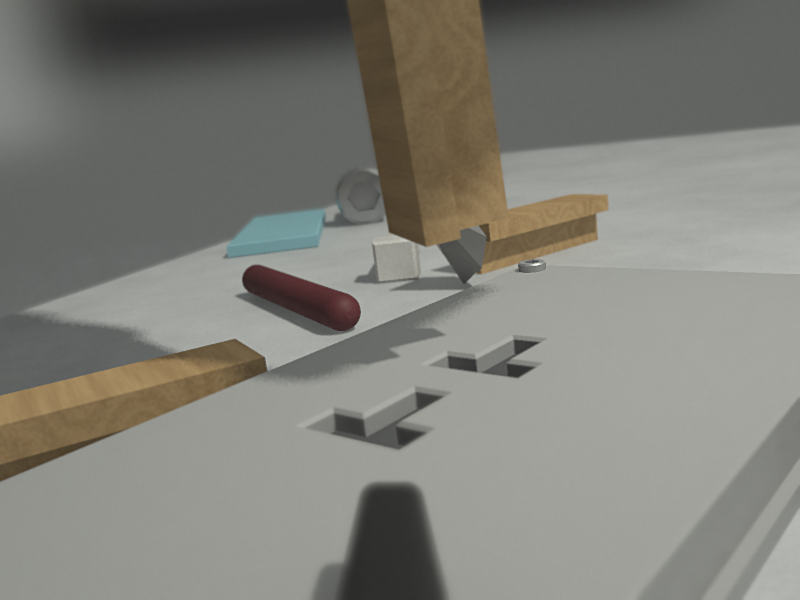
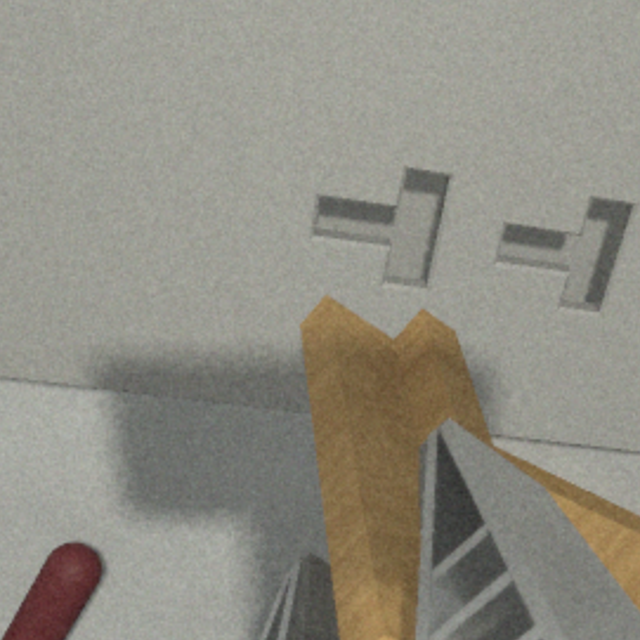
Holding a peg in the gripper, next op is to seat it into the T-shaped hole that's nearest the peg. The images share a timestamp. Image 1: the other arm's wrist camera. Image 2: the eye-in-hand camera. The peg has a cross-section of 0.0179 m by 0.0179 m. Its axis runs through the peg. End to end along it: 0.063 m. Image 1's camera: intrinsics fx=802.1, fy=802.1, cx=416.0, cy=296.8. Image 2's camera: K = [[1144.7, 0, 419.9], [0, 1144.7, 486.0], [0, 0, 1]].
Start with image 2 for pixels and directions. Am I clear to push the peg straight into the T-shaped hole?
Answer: Not yet. Tilt the peg's tail end 4° to the left, pivoting on its tip. Twist it 30° anticlockwise, as seen from its tail end. Shift the peg 3 mm to the right and 7 mm nearer to the camera. Then slide it straight in.

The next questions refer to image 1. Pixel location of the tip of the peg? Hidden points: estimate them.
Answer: [454, 227]

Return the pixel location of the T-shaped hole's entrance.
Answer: [499, 352]

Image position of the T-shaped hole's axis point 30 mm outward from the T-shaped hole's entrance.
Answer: [482, 174]

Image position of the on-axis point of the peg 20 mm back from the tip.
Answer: [436, 108]

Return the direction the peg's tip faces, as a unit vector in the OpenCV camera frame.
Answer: [0.17, 0.95, 0.28]

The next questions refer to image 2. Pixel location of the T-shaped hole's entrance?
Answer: [377, 227]

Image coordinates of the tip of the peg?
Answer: [364, 343]

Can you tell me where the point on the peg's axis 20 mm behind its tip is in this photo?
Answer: [382, 427]

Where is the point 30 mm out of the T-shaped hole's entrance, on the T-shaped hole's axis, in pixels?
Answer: [388, 327]

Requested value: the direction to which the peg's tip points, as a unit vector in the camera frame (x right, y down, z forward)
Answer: [-0.15, -0.61, 0.77]

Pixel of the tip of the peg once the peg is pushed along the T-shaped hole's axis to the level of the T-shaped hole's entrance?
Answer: [359, 273]

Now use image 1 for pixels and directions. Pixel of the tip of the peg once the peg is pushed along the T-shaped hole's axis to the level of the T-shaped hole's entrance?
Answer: [467, 345]
